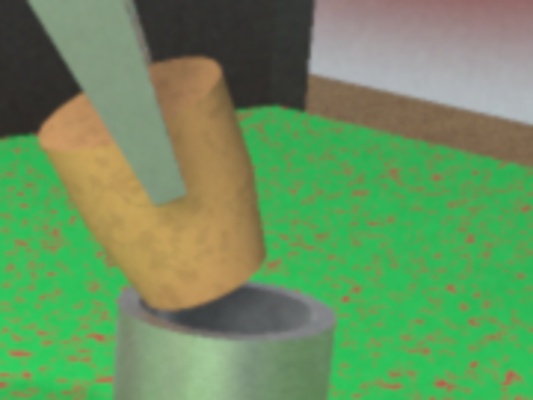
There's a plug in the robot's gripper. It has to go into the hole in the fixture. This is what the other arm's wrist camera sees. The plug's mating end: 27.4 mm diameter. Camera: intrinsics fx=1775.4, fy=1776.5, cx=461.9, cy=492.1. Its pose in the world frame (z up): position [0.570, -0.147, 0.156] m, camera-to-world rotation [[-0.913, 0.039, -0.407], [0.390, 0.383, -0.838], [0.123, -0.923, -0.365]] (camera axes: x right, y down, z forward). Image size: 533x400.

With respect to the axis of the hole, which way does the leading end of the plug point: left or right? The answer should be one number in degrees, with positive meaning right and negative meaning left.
25.4

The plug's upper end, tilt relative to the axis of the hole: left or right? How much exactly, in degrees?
25.4 degrees left

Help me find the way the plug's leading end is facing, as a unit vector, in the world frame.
[-0.46, -0.04, -0.89]

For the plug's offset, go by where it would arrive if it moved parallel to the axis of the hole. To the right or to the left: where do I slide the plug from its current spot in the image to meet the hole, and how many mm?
To the right, 4.1 mm

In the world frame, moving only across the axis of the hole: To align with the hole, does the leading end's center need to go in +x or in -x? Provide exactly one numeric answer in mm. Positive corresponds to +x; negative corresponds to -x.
-4.1

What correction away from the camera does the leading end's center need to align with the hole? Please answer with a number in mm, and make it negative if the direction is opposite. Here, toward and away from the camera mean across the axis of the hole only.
0.6

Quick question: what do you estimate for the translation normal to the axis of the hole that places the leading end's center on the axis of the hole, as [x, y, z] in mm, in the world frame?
[-4.1, 0.7, 0.0]

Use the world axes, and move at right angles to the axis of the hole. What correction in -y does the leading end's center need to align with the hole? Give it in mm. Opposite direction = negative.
-0.7

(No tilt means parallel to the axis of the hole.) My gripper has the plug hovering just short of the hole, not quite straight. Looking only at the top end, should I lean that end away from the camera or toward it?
Away from the camera.

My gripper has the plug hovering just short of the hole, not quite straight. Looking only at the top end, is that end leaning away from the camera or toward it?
Toward the camera.

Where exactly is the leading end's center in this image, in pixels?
(204, 273)

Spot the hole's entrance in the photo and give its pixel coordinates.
(228, 307)

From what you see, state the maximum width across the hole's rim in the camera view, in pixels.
176

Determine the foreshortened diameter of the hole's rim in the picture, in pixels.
49

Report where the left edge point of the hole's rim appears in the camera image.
(139, 299)

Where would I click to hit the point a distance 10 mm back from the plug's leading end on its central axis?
(180, 218)

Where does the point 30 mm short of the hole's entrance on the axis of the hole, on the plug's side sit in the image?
(242, 119)

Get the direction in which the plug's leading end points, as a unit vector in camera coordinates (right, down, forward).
[0.30, 0.79, 0.54]

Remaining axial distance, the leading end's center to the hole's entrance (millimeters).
5.4 mm

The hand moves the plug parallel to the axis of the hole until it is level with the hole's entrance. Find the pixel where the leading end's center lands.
(202, 306)

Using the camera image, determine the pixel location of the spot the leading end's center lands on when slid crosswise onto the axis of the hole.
(230, 274)
